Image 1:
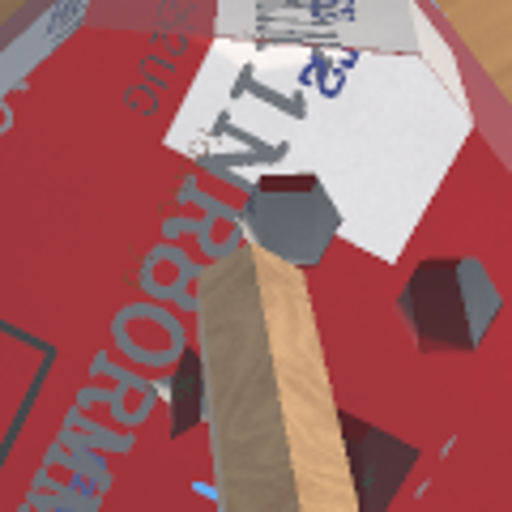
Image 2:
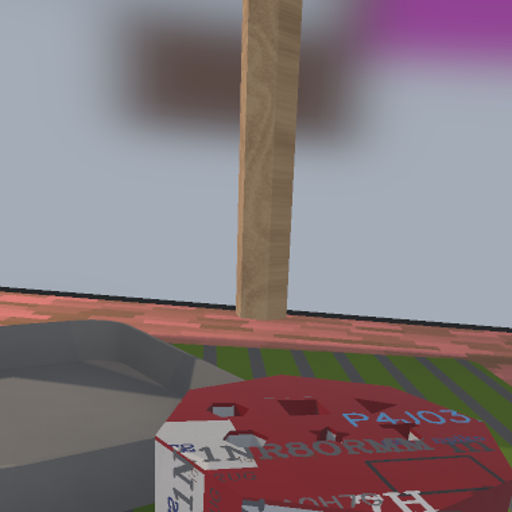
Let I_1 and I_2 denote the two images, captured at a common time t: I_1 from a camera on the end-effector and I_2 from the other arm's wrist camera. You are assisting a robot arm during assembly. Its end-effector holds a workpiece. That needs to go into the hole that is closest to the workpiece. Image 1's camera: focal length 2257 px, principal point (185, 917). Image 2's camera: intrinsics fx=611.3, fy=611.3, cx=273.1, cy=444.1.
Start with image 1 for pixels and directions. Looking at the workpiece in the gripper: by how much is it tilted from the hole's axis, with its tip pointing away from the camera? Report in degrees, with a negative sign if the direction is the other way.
-1

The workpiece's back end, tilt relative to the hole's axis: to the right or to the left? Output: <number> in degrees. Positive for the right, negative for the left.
4

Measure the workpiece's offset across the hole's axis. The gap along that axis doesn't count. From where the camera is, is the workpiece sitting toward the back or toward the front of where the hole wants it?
front

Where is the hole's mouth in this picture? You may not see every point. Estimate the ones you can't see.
(288, 221)

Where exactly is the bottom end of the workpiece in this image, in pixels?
(250, 300)

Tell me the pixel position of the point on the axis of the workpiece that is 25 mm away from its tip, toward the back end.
(265, 388)

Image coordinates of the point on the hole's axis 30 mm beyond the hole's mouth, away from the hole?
(291, 305)

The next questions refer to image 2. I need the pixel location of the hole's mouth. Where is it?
(245, 438)

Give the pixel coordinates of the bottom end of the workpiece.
(260, 316)

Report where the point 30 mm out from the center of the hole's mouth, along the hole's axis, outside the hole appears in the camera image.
(253, 330)

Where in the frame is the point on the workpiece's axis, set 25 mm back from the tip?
(264, 206)

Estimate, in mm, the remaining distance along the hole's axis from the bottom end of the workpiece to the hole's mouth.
35 mm

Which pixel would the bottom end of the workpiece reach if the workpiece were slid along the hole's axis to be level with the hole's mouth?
(251, 445)

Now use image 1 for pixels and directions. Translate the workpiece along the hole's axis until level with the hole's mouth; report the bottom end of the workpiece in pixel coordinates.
(250, 204)

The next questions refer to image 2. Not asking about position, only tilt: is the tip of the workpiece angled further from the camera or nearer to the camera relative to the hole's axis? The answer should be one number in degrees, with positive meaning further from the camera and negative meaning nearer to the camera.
-3

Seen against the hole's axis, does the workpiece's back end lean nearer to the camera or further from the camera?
Further

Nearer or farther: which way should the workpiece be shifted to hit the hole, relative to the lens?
Farther

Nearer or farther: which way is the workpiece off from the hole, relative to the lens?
Nearer
